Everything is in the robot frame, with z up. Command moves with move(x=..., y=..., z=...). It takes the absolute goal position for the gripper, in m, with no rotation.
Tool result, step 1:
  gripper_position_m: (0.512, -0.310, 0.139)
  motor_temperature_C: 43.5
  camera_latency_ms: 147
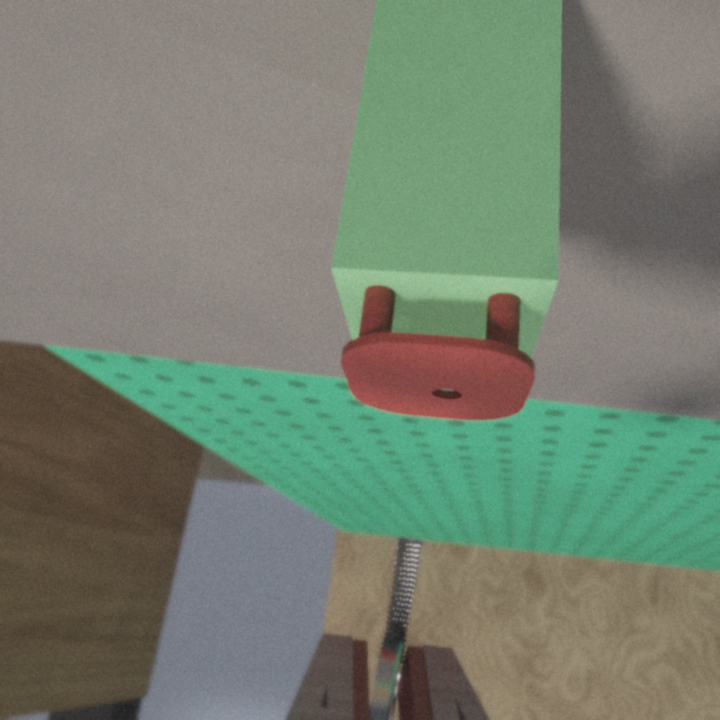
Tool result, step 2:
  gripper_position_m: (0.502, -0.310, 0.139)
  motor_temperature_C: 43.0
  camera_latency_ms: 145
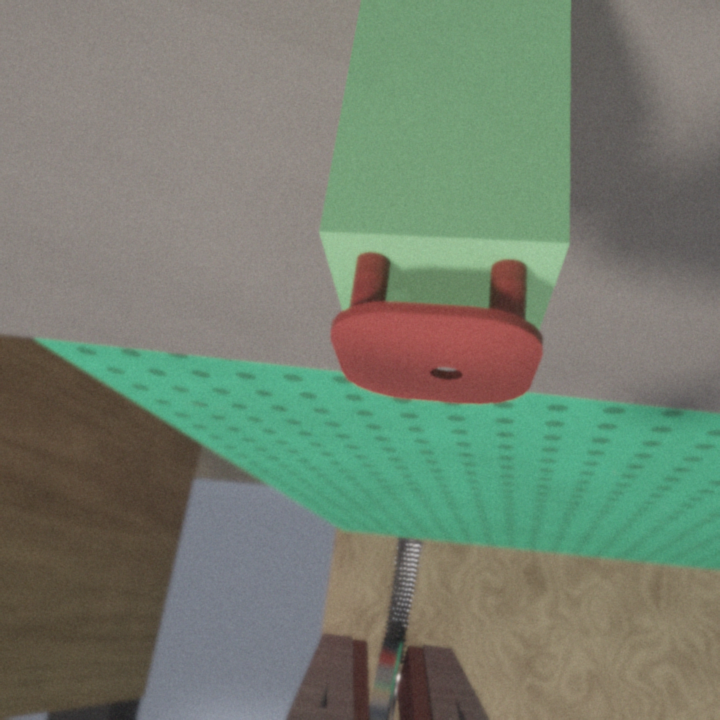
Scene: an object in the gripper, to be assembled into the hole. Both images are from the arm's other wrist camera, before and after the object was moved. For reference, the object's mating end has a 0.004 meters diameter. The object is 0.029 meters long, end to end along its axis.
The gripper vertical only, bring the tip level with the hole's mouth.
move(x=0.502, y=-0.310, z=0.113)
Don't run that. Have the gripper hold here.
move(x=0.502, y=-0.310, z=0.139)
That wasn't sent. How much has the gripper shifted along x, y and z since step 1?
(-0.010, 0.000, 0.000)
